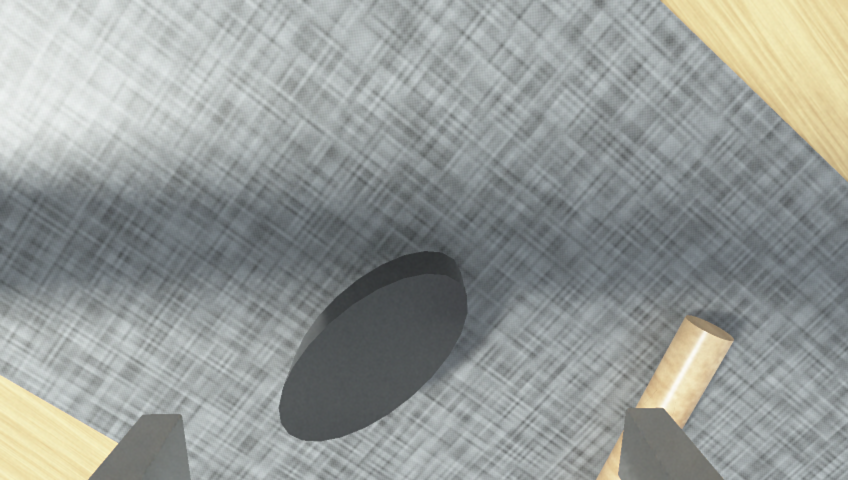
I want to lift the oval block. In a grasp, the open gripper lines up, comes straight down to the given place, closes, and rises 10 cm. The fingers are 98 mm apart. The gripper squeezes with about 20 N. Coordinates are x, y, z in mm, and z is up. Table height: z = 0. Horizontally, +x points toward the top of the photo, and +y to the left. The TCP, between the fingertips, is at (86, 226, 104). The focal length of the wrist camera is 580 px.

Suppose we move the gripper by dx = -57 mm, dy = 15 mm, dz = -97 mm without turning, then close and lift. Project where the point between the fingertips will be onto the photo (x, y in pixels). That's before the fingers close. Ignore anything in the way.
(371, 414)

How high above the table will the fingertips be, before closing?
6 mm

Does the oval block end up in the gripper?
No
